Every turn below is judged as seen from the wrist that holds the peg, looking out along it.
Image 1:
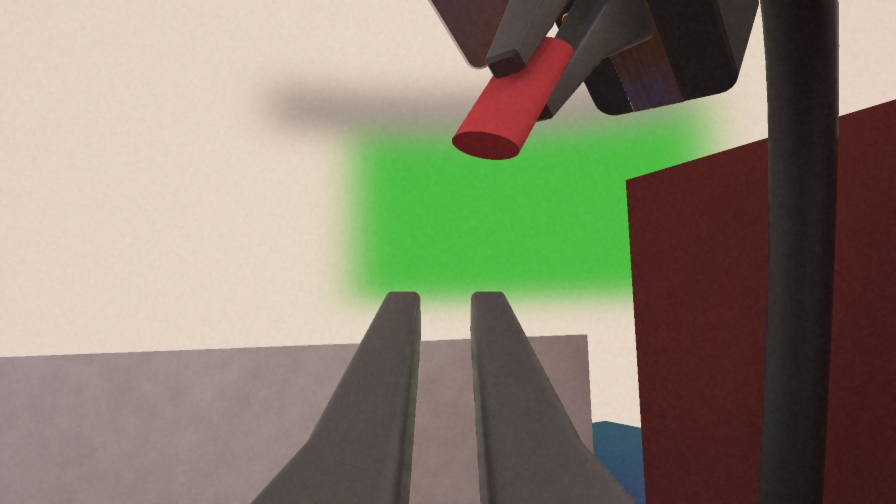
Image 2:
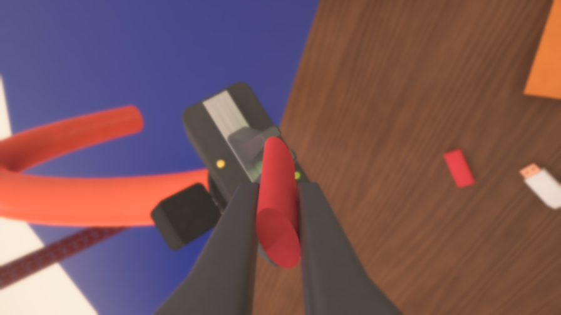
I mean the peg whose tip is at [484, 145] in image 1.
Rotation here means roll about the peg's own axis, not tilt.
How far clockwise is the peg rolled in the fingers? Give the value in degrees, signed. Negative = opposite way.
-18.9
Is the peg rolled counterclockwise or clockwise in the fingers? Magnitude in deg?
counterclockwise, 18.9°
